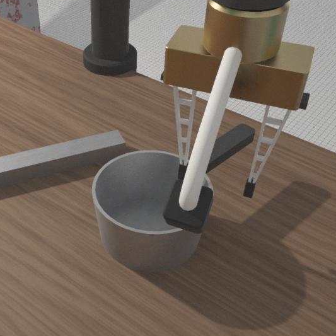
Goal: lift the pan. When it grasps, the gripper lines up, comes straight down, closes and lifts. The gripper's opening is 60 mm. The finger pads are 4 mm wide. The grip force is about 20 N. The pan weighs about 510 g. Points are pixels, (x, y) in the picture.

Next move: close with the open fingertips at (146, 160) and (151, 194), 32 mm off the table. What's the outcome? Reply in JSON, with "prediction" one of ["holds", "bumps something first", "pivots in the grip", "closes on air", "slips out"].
{"prediction": "holds"}
